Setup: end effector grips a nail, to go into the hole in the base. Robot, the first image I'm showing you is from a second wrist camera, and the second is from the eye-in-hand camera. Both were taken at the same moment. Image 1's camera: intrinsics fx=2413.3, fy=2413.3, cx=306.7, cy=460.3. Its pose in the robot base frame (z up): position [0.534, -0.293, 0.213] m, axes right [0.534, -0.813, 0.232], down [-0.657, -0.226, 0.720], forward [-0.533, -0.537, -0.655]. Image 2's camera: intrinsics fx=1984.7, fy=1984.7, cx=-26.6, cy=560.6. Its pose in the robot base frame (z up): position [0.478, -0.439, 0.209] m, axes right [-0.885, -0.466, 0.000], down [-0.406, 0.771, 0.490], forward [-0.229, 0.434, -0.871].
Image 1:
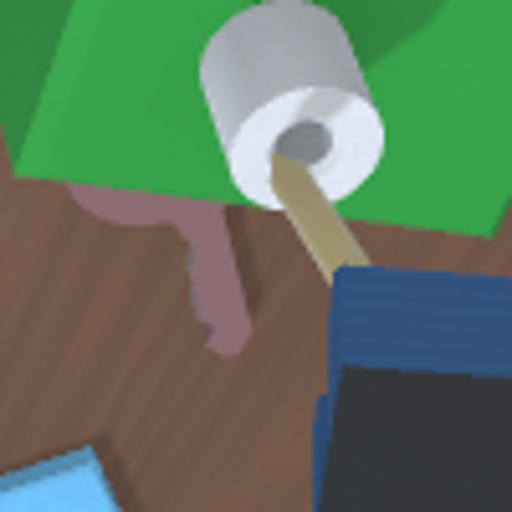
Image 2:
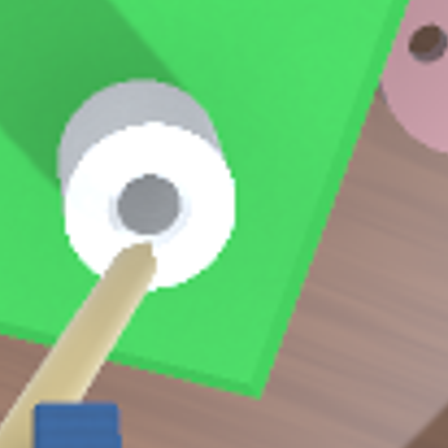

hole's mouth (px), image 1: (306, 150)
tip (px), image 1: (274, 155)
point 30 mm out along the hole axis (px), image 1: (396, 394)
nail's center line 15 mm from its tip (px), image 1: (320, 227)
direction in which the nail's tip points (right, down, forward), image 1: [-0.26, -0.49, 0.83]
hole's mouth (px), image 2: (149, 208)
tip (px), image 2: (149, 244)
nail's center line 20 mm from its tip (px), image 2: (91, 335)
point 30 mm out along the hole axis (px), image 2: (184, 360)
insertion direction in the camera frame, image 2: [0.00, -0.49, 0.87]
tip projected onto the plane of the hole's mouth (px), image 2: (149, 243)
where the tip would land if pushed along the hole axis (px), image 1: (273, 153)
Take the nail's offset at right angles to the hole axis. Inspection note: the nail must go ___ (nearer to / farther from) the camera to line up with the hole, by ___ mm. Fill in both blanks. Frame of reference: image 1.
Farther from, 1 mm
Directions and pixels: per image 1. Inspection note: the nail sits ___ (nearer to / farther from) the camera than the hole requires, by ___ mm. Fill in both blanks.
Nearer to, 1 mm
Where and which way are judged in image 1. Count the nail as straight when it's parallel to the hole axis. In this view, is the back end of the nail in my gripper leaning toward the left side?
No
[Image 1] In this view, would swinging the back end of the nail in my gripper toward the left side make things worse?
No
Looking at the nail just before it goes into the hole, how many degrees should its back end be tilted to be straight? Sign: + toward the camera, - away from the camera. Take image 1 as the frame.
-15°
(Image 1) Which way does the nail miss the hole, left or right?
left
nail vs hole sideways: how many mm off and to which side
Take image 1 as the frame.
3 mm, left
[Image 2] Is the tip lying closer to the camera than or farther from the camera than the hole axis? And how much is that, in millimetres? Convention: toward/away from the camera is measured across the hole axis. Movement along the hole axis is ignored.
3 mm farther
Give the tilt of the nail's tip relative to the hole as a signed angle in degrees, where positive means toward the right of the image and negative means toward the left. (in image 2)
+16°
